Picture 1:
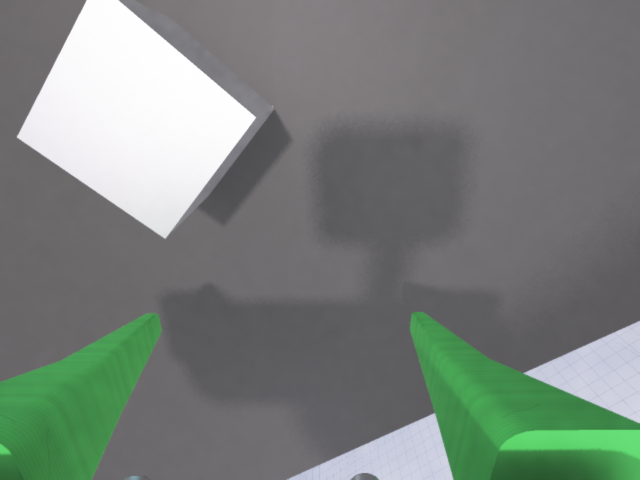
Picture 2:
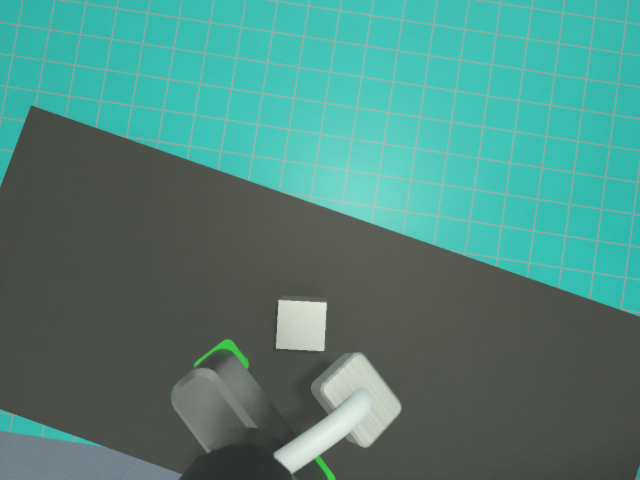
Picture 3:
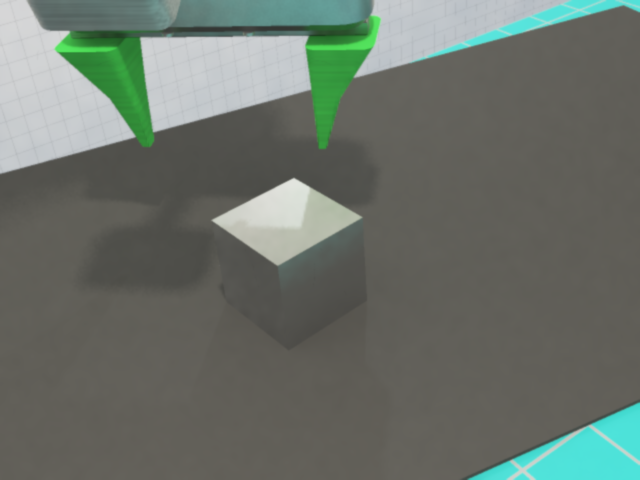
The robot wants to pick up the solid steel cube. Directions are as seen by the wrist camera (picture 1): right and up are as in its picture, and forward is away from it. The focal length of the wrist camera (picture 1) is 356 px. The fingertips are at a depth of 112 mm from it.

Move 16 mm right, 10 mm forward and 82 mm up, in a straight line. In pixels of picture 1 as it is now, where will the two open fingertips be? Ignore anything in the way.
[220, 76] and [449, 76]

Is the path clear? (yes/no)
no
